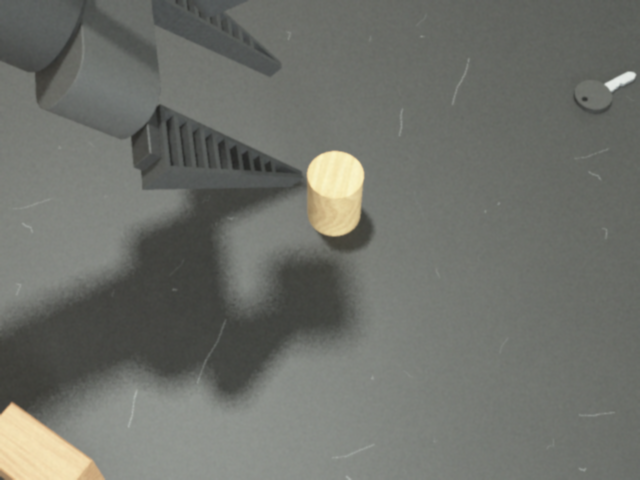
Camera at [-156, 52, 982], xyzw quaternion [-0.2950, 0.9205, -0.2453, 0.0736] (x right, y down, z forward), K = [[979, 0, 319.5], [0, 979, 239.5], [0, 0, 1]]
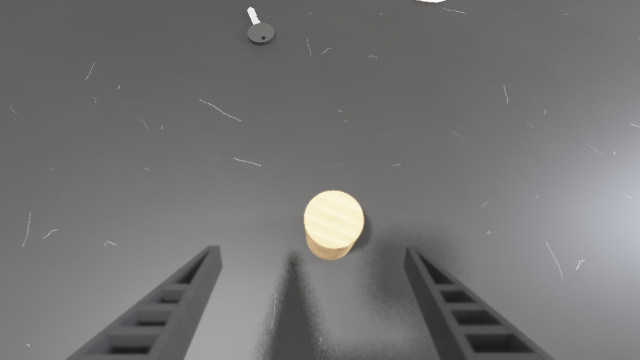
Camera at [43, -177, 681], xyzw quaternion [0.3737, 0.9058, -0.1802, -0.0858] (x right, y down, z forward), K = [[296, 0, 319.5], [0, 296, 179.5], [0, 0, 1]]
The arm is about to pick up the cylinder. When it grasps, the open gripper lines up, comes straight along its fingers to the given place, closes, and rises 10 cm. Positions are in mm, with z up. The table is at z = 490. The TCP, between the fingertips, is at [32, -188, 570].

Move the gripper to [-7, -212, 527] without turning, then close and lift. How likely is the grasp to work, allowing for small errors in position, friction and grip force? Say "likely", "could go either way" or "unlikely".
could go either way

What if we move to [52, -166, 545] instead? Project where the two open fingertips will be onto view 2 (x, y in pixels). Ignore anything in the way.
[233, 342] and [400, 342]

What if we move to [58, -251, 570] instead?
[68, 187] and [239, 188]

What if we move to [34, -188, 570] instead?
[216, 261] and [401, 261]

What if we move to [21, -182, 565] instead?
[258, 250] and [431, 251]

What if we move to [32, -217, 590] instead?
[148, 182] and [352, 184]

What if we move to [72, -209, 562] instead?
[105, 297] and [288, 296]

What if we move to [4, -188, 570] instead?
[277, 205] and [448, 206]

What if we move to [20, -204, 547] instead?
[234, 220] and [379, 221]
